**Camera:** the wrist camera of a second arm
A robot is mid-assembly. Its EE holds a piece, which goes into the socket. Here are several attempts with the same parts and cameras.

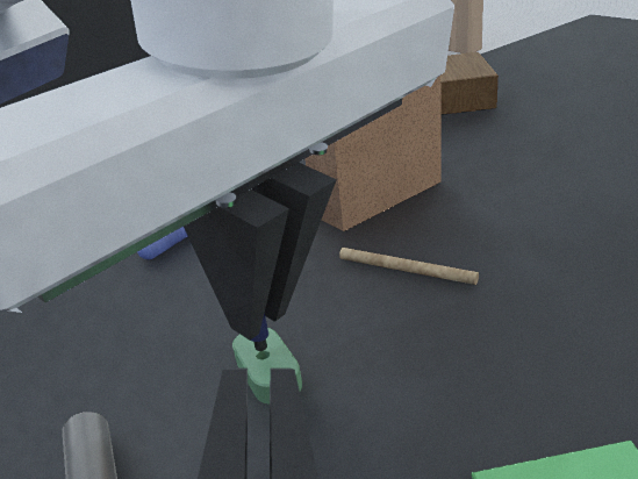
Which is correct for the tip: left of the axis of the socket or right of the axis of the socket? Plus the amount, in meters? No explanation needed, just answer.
0.0000 m
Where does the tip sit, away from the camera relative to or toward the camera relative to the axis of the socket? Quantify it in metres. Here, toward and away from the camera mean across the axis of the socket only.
0.0000 m
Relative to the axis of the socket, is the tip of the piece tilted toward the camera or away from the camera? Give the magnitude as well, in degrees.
0°
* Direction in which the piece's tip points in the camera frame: [0.11, 0.80, 0.58]

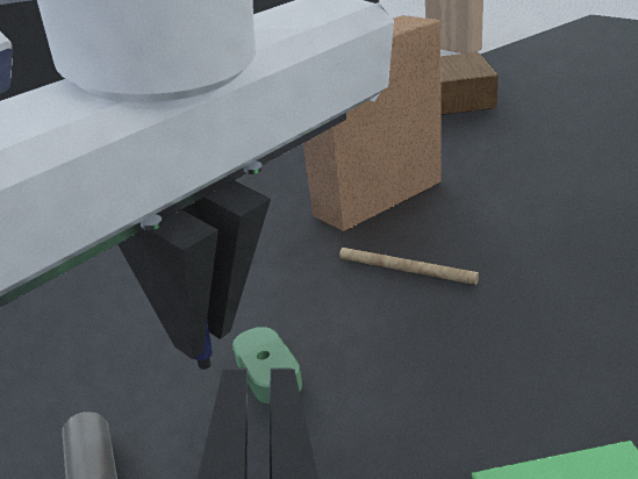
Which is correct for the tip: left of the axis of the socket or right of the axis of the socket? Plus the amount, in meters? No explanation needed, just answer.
Left, 0.0196 m
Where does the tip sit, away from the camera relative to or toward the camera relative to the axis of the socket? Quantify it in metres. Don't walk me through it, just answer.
0.0000 m
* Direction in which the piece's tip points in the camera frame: [0.04, 0.80, 0.60]

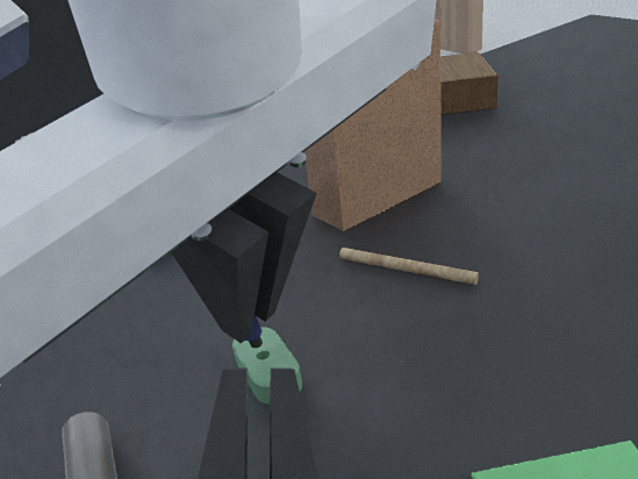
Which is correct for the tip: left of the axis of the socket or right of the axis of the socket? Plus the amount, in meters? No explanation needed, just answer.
Left, 0.0012 m
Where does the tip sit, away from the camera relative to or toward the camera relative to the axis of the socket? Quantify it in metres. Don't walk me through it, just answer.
Away, 0.0011 m
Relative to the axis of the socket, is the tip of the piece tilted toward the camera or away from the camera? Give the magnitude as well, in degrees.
Away, 6°
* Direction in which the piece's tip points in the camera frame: [0.22, 0.71, 0.67]

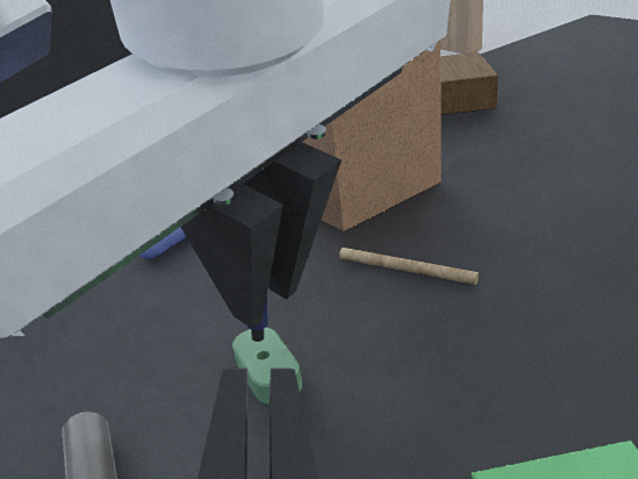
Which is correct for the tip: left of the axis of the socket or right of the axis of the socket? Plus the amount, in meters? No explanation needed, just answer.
Left, 0.0004 m
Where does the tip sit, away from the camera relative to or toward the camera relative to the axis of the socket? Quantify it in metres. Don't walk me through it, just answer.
Toward, 0.0012 m
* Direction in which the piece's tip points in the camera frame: [-0.01, 0.88, 0.47]

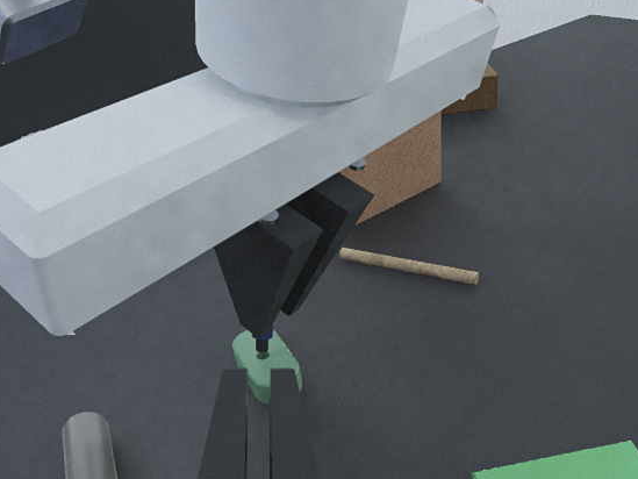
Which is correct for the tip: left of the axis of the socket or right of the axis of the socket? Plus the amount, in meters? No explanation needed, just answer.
Right, 0.0001 m
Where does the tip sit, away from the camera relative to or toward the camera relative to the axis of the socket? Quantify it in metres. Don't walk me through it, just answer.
Toward, 0.0012 m
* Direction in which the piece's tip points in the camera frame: [-0.06, 0.92, 0.39]

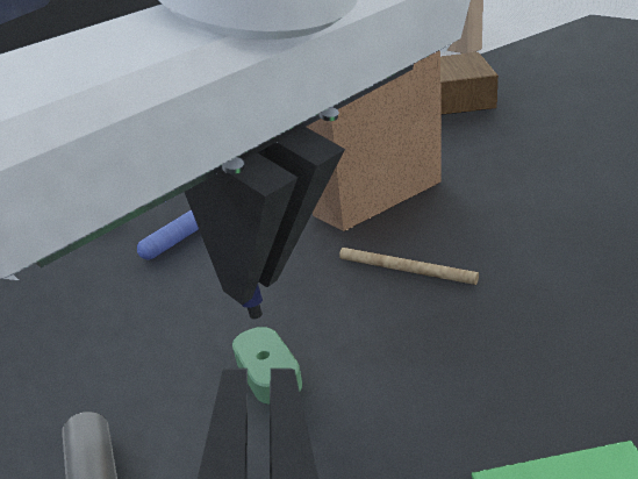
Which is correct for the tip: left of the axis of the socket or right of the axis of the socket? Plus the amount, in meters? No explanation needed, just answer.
Right, 0.0007 m
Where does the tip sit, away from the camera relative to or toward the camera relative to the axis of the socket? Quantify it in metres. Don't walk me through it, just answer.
Away, 0.0013 m
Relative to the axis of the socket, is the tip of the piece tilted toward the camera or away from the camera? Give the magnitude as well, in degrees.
Toward, 7°
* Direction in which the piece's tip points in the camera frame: [0.20, 0.85, 0.49]

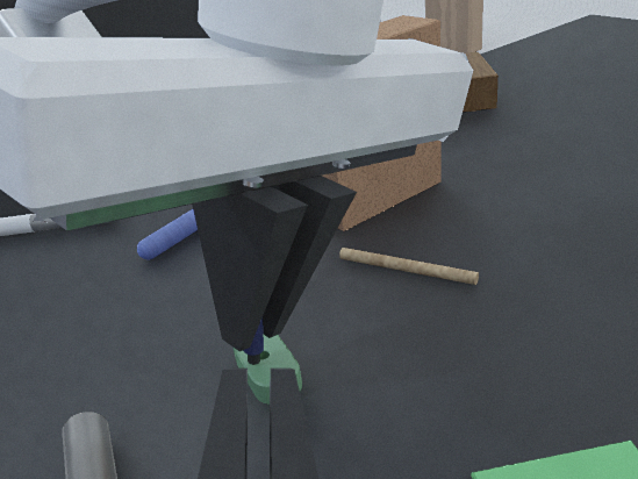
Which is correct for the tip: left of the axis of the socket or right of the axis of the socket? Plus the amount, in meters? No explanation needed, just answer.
Left, 0.0034 m
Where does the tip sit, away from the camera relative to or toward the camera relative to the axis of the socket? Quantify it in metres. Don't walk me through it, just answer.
Toward, 0.0030 m
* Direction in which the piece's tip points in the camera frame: [-0.02, 0.82, 0.57]

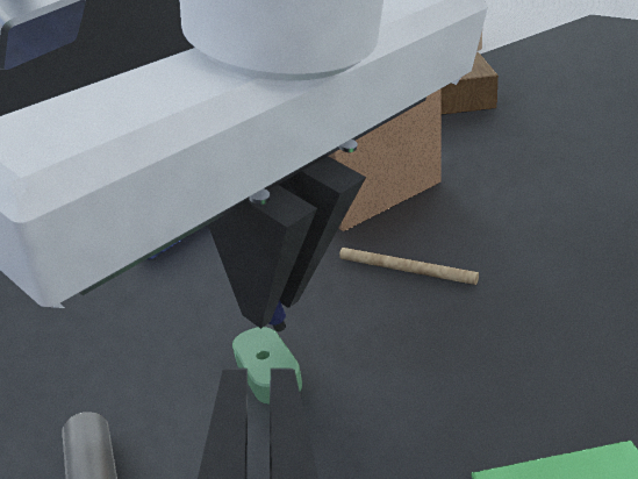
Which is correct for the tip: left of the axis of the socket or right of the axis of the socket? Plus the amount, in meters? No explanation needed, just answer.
Right, 0.0077 m
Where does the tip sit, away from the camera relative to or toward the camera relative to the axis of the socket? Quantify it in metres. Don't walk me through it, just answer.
Away, 0.0061 m
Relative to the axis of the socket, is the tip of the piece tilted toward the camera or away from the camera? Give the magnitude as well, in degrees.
Away, 9°
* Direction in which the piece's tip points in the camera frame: [0.23, 0.66, 0.71]
